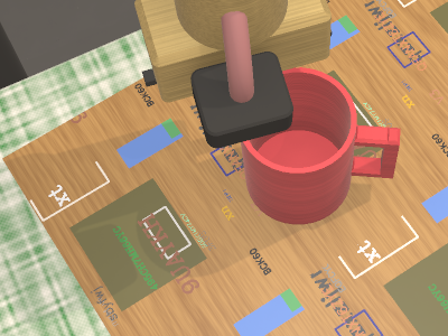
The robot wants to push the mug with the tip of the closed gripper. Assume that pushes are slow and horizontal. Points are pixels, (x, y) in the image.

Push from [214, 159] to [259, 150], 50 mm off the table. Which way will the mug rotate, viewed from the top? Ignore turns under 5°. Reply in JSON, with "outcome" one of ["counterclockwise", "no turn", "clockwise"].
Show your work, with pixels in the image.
In the image, it goes mostly right.
The center of mass is at [307, 153]. Projected to the push's height, it's at [307, 144].
The push's line passes through the center of mass.
Pushing right, through the center of mass, slides it with almost no turn.
Answer: {"outcome": "no turn"}
